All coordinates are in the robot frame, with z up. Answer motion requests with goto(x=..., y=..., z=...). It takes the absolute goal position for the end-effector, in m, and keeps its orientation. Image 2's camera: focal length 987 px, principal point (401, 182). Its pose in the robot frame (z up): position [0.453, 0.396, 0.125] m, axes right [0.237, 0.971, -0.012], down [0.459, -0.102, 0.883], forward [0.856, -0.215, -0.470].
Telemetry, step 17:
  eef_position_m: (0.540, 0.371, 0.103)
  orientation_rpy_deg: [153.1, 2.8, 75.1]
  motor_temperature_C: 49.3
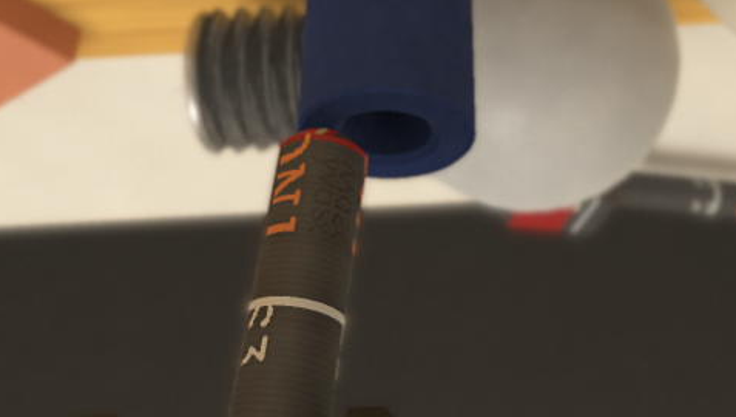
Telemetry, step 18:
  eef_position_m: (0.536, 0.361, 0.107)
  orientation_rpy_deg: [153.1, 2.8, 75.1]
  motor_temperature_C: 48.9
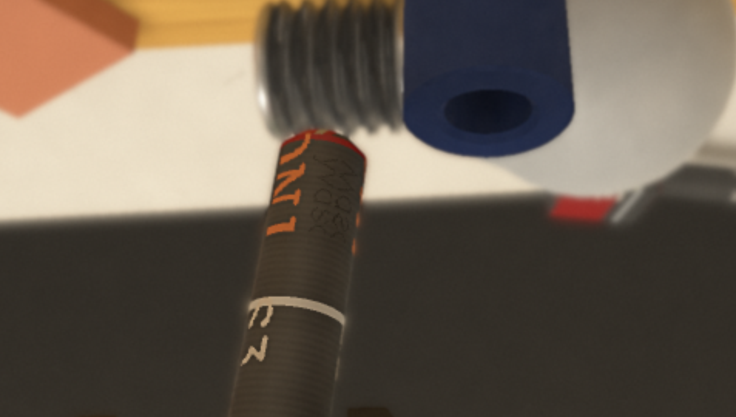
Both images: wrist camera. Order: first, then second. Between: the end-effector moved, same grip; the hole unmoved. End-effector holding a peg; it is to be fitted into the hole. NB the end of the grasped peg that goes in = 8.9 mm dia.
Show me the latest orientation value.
[153.1, 2.8, 75.1]
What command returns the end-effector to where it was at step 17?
goto(x=0.540, y=0.371, z=0.103)
